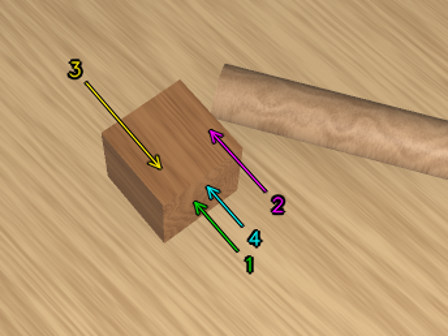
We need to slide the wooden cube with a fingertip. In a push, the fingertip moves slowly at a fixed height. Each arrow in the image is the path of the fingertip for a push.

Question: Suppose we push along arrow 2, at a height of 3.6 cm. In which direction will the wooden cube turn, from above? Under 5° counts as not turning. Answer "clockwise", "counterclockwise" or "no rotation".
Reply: counterclockwise
